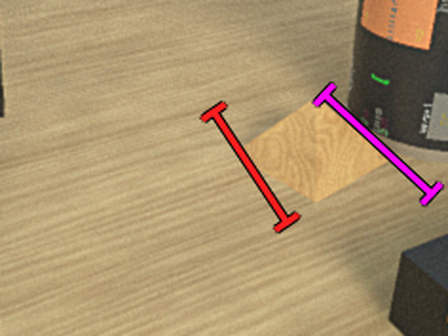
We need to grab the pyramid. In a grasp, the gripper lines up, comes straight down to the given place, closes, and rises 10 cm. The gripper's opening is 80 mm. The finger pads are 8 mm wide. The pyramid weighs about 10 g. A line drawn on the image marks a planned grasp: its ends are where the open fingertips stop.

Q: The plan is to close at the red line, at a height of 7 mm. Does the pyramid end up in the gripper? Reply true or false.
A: false
